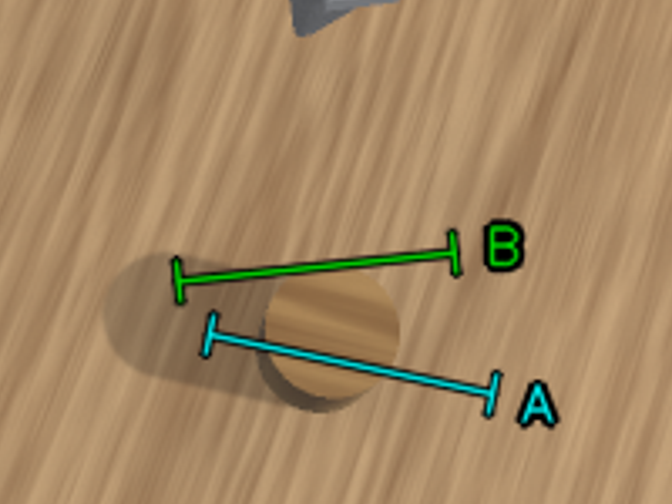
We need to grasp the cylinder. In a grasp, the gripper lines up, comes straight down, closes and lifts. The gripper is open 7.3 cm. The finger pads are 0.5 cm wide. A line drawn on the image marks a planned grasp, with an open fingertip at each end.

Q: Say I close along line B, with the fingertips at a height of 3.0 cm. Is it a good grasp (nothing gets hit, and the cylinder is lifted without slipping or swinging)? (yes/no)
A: no
